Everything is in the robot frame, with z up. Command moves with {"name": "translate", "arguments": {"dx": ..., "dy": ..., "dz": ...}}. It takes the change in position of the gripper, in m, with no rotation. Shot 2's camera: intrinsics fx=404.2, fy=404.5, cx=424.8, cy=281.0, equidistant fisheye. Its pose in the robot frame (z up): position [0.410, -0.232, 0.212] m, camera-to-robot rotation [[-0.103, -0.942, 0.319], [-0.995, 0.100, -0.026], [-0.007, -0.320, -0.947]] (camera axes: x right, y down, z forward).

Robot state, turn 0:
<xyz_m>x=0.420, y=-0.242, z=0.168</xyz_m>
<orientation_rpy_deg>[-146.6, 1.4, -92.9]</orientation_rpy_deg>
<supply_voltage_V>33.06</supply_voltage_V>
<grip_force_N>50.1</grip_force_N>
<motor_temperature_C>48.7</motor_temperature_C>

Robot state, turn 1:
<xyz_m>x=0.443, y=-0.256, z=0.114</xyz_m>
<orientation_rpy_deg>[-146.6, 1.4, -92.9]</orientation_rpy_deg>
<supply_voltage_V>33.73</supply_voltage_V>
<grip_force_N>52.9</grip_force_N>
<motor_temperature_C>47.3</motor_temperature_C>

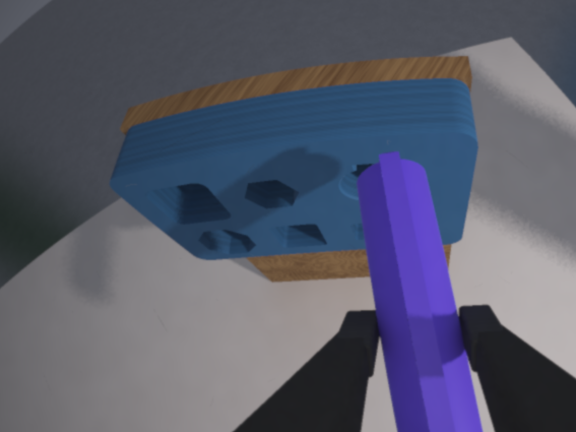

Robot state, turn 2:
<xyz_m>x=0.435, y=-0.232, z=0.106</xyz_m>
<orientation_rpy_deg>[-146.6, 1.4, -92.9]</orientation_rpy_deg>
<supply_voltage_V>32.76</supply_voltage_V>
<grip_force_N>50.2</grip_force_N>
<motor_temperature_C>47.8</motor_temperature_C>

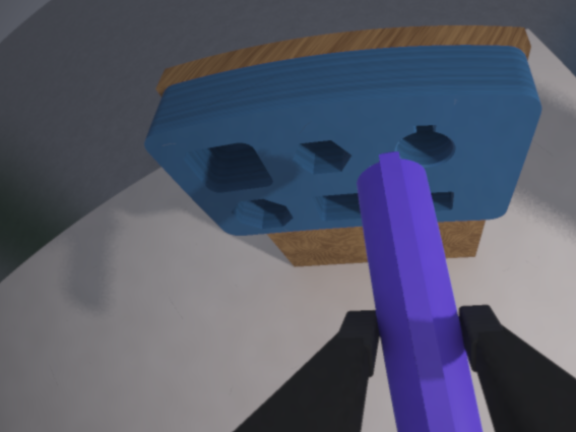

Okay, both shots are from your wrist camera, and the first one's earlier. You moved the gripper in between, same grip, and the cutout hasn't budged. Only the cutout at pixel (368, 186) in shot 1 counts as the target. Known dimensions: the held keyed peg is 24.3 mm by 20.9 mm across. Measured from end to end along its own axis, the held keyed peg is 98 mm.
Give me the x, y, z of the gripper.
x=0.435, y=-0.232, z=0.106

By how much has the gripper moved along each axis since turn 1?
x=-0.008, y=0.024, z=-0.008
